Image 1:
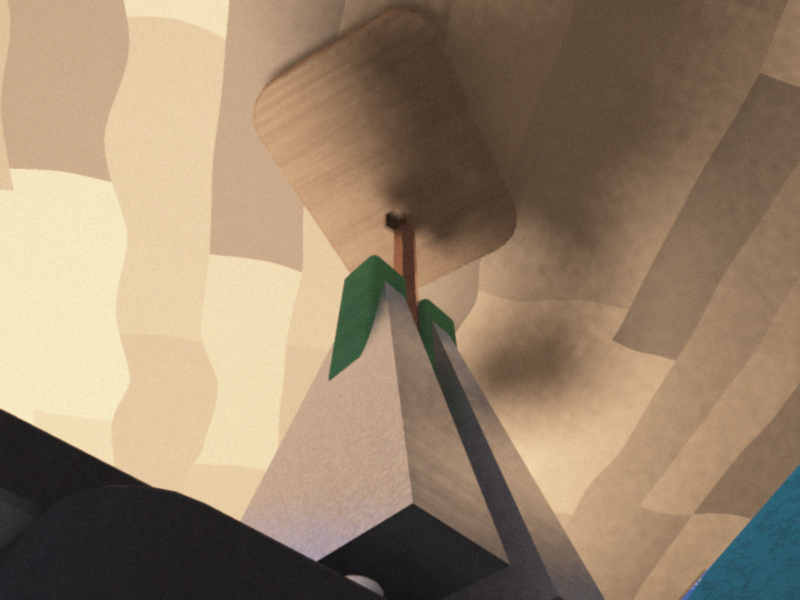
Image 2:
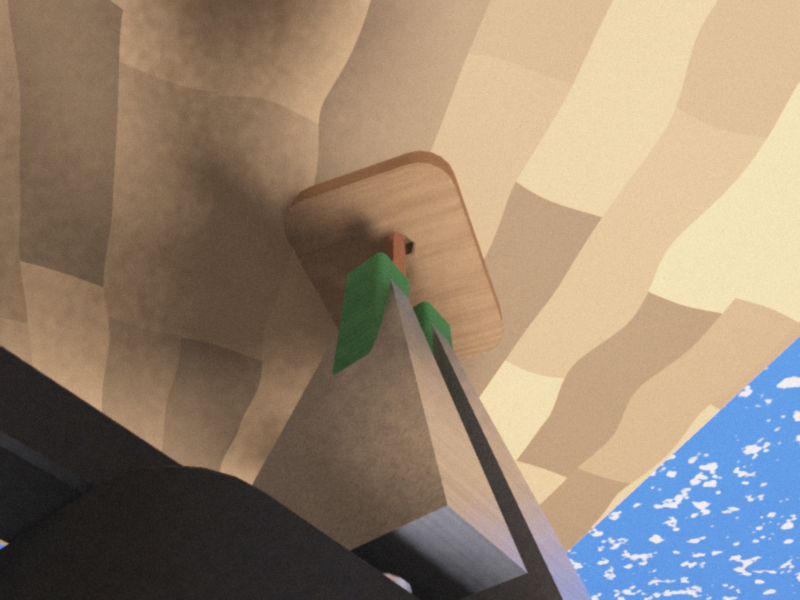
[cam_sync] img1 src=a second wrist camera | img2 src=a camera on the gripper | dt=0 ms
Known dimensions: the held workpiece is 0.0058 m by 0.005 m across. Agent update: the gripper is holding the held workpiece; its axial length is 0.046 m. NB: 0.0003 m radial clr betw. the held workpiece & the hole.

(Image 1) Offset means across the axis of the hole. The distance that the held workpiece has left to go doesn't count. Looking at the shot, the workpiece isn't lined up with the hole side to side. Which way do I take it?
Left

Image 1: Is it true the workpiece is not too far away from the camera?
No

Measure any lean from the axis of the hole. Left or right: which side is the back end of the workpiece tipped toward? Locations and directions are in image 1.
Left

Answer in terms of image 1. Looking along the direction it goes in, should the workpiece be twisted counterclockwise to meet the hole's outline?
No.

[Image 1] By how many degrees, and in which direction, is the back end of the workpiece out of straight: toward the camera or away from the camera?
2°, away from the camera

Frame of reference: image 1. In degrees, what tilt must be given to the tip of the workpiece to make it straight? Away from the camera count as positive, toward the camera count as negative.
+2°
